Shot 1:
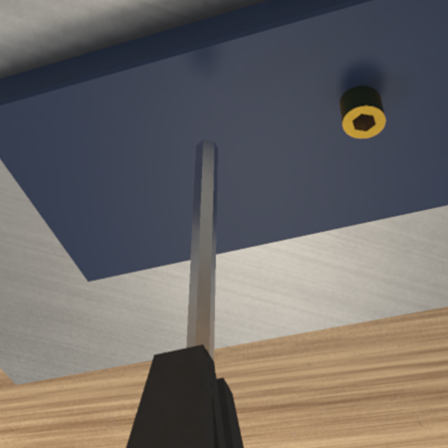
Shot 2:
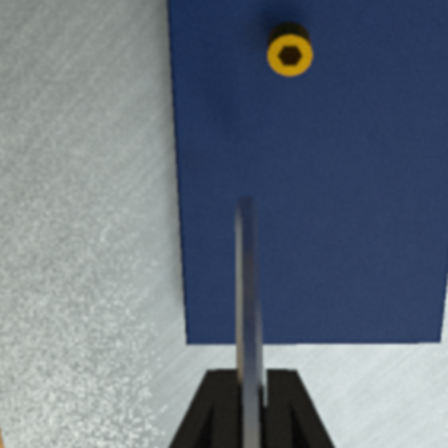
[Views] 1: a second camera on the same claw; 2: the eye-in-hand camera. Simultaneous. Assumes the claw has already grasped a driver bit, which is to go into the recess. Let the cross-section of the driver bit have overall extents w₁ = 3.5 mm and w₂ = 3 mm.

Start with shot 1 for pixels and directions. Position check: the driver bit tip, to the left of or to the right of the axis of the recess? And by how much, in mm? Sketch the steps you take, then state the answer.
Tip at (207, 146), recess at (364, 122)
Gap along the axis ≈ 4.4 mm
Pushed straight in, it lands at (207, 127)
Its miss has a component of 156.2 px to the left
Scale that way ≈ 6.41 px/mm
Offset = 156.2 / 6.41 = 24.4 mm
Final answer: Left, 24.4 mm
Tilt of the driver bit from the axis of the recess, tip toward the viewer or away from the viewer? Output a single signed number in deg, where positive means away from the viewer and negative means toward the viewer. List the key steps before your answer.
If it were straight, the driver bit would be seen about 42° from end-on
It's seen about 43° from end-on
Its tail end leans 43 - 42 = 1° away from the viewer, so its tip points toward the viewer
Final answer: -1
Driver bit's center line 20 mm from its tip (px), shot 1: (203, 246)
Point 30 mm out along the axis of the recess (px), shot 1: (391, 273)
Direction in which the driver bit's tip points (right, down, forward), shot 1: [0.03, -0.69, 0.72]
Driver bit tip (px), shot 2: (246, 203)
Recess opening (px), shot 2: (290, 55)
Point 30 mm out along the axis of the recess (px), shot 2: (298, 160)
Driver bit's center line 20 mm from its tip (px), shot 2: (248, 283)
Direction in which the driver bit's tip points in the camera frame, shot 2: [-0.02, -0.52, 0.86]
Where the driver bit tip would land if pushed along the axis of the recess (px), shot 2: (246, 187)
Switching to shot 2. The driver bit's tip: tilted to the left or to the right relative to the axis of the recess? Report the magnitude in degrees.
Left, 1°
